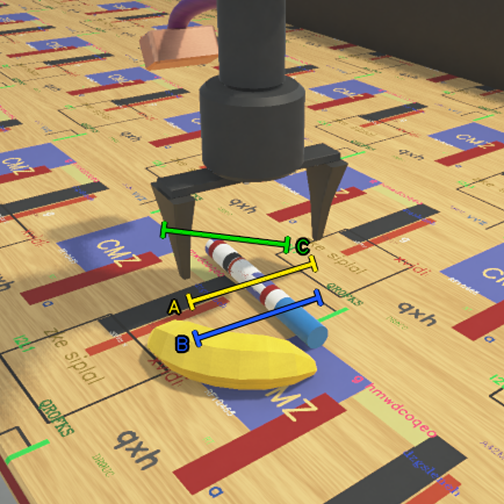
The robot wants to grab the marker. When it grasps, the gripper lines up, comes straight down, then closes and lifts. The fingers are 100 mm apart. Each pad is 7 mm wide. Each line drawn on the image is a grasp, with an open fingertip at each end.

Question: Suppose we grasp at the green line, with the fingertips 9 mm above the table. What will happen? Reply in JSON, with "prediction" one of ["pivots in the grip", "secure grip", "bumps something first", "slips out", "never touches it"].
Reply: {"prediction": "never touches it"}
